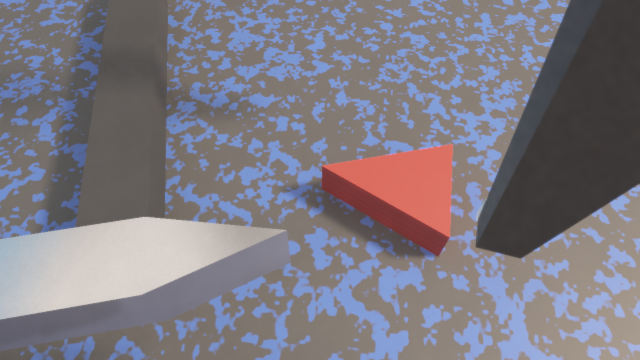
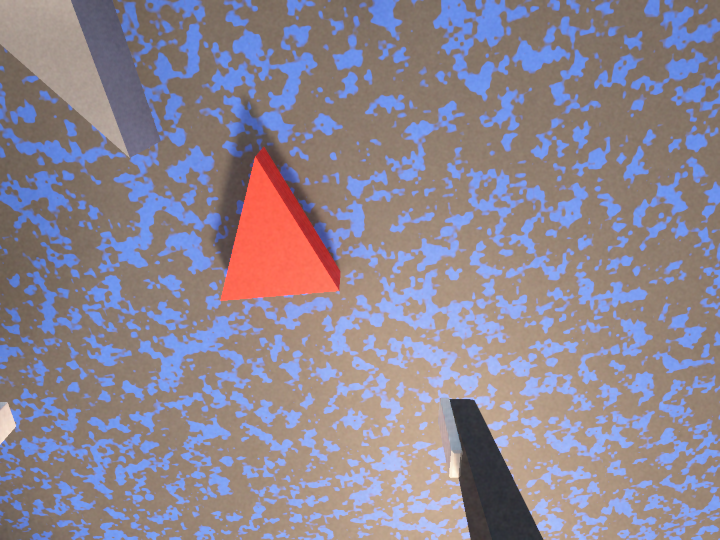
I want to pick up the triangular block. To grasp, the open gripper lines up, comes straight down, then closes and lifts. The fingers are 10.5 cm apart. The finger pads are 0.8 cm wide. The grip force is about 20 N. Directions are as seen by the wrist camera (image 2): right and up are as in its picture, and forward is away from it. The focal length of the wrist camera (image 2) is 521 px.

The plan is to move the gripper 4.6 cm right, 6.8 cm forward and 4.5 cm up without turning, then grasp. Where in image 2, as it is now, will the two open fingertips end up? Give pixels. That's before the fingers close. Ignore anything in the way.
[254, 245] and [532, 242]

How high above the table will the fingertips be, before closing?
0.7 cm

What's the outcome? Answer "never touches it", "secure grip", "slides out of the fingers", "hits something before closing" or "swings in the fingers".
hits something before closing
